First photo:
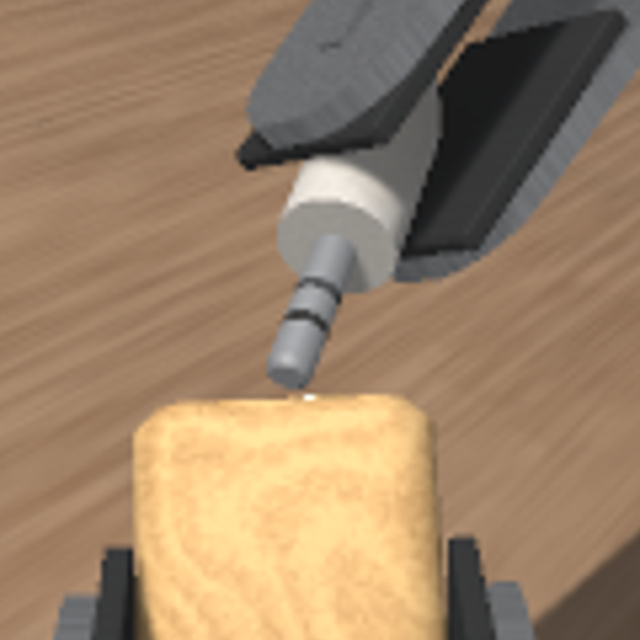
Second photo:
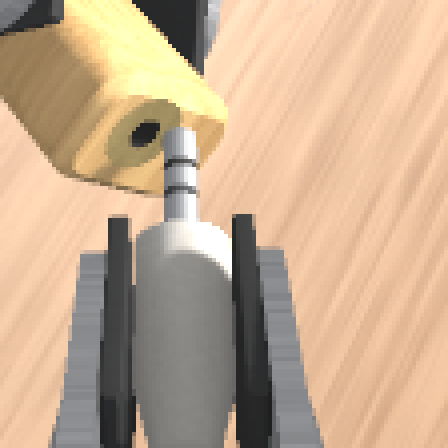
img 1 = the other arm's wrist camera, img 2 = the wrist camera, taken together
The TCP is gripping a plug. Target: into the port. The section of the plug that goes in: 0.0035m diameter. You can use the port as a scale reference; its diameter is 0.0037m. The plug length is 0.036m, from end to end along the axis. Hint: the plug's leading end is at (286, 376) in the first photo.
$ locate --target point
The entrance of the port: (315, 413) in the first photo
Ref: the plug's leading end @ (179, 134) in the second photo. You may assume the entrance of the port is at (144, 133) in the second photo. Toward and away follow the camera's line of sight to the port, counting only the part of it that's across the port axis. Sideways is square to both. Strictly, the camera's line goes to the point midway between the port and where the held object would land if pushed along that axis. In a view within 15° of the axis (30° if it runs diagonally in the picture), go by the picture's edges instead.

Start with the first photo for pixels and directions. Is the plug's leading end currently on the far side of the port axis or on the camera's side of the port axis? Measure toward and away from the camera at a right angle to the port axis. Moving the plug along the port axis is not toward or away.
camera's side
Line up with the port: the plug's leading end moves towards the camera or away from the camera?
away
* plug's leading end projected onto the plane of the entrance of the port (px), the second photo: (168, 121)
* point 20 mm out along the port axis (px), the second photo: (252, 262)
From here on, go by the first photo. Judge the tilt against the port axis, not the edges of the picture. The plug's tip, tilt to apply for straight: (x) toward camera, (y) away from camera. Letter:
y
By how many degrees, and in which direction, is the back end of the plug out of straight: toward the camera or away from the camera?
27°, away from the camera
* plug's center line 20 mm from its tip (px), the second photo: (183, 299)
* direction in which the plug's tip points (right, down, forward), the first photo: [-0.26, 0.74, -0.62]
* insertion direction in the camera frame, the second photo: [-0.53, -0.64, 0.56]
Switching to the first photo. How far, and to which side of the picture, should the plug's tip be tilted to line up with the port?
17° to the right
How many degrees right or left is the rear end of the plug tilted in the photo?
17° right.
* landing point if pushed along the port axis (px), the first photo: (288, 406)
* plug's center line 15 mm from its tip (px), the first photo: (339, 239)
